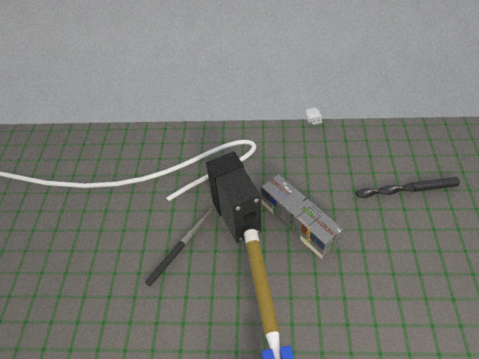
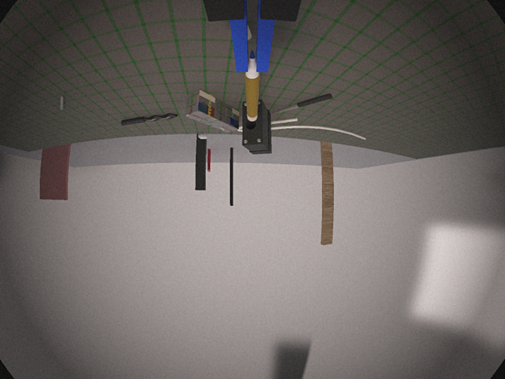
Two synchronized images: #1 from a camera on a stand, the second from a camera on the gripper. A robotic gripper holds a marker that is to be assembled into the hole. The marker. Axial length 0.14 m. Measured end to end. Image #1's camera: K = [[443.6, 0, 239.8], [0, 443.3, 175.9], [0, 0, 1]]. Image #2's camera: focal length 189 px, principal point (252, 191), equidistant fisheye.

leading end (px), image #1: (250, 232)
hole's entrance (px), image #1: (249, 216)
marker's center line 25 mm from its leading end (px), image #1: (254, 253)
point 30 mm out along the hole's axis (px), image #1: (262, 239)
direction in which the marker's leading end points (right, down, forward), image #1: [-0.17, -0.77, 0.62]
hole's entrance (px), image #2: (250, 124)
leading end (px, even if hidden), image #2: (252, 117)
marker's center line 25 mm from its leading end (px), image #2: (252, 109)
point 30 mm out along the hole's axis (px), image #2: (244, 117)
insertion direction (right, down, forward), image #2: [0.28, 0.01, 0.96]
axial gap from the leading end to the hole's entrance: 13.3 mm
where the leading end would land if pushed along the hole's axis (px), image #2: (254, 120)
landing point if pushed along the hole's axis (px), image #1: (244, 222)

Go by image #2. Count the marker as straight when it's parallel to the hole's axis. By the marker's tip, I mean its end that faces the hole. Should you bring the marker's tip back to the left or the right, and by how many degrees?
The right, 16°

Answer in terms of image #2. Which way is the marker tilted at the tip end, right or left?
Left

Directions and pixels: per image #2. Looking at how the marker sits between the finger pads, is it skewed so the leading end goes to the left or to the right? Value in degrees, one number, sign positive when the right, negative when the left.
0

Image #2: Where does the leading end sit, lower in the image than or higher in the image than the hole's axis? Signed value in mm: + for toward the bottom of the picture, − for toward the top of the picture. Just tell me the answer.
-6.9

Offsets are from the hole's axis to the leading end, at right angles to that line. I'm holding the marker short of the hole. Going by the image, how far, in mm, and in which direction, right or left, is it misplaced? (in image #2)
6.0 mm, right

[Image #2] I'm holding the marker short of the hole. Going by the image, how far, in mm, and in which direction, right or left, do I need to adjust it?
6.0 mm, left
